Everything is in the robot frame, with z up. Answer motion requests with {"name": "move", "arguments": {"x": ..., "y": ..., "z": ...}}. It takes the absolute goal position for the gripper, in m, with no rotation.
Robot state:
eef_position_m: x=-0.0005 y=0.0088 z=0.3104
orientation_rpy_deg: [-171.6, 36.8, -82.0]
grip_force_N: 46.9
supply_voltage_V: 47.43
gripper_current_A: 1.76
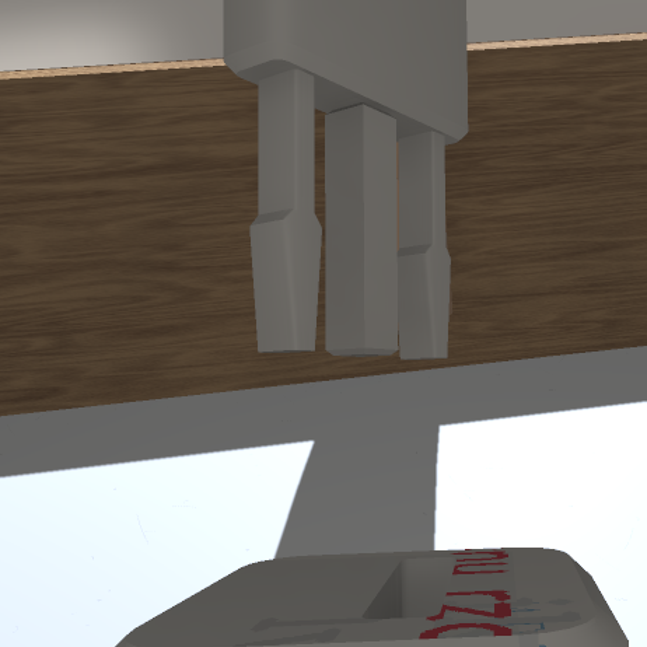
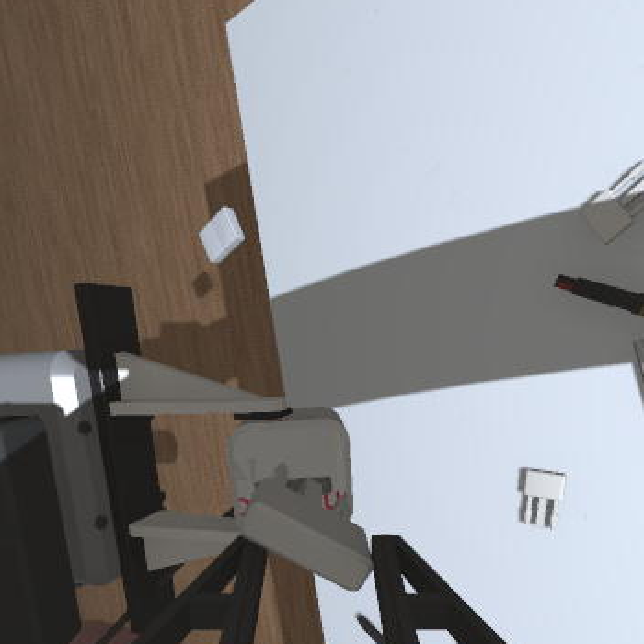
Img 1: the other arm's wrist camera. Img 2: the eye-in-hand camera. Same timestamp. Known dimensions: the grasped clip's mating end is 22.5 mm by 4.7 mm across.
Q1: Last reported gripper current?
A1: 1.76 A
